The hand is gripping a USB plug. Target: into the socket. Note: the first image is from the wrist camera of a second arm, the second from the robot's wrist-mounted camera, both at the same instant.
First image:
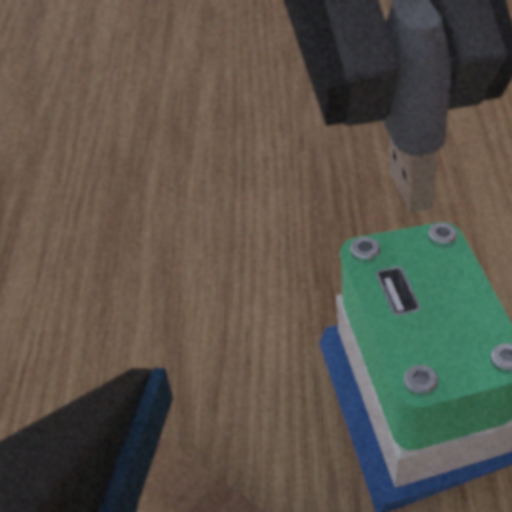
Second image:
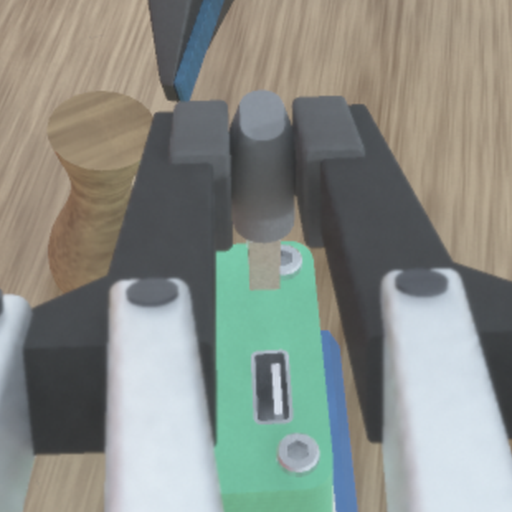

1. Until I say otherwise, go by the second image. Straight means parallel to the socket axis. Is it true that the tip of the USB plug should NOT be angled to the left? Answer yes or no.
yes
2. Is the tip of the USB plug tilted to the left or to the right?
The tip is tilted to the left.
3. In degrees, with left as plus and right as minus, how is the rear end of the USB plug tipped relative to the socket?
-2°
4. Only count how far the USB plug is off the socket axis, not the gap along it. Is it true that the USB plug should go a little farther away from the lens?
No
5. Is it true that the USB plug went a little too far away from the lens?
Yes
